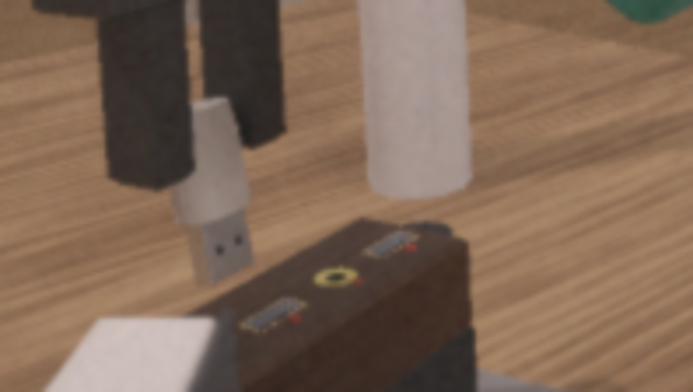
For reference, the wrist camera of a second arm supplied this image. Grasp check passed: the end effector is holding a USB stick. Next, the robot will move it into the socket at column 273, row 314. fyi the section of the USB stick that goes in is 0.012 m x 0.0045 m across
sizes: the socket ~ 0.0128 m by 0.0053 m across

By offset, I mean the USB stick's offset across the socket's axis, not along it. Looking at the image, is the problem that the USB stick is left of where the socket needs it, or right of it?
It's left of it.

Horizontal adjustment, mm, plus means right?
8.5 mm

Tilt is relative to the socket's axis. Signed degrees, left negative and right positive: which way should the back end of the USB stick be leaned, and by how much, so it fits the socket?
+7°

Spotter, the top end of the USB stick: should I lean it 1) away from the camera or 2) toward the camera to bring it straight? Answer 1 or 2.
2

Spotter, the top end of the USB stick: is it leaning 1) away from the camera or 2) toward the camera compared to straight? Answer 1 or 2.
1

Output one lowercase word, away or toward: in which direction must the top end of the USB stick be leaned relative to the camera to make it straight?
toward

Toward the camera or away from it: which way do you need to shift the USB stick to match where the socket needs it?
Toward
